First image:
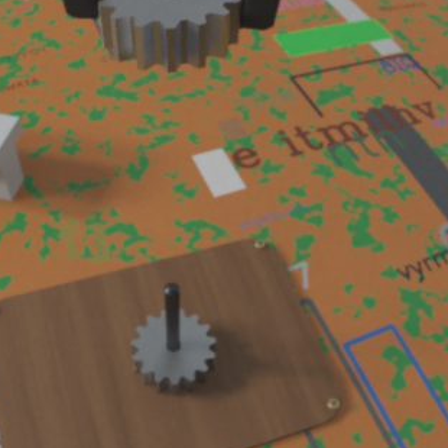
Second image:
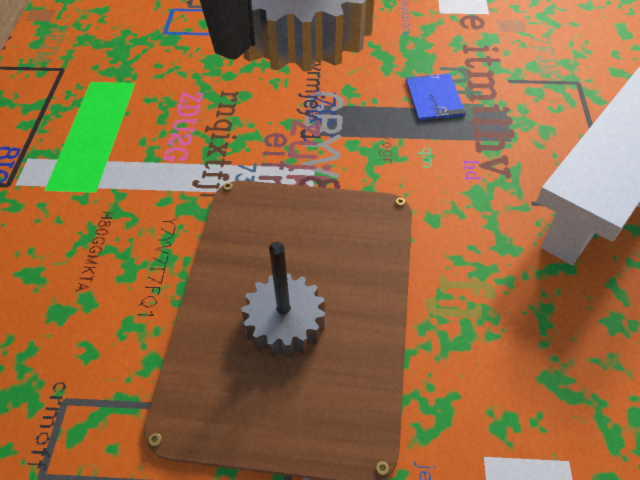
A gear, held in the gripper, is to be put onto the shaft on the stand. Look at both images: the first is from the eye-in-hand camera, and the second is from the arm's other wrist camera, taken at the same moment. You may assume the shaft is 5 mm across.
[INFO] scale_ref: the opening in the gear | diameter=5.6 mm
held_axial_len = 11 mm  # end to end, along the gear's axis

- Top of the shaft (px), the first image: (171, 286)
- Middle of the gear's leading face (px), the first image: (170, 31)
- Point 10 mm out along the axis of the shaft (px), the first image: (171, 268)
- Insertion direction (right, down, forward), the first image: [-0.02, 0.61, 0.79]
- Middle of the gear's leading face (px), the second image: (298, 25)
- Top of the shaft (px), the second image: (276, 245)
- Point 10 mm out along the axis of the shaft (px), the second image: (274, 226)
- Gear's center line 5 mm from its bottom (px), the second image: (297, 4)
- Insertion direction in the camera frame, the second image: [0.01, 0.60, 0.80]
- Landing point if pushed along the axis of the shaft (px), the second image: (309, 258)
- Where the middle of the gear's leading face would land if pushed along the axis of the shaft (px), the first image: (173, 256)
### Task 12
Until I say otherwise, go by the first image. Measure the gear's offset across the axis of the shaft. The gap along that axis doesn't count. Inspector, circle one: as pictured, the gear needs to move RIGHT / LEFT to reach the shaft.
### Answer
Left
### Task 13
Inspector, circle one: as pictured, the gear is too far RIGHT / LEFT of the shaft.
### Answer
Right
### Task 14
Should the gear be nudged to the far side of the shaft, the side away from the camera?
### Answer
No
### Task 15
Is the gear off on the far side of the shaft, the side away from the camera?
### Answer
Yes
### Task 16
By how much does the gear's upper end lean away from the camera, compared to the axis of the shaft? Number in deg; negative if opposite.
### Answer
0
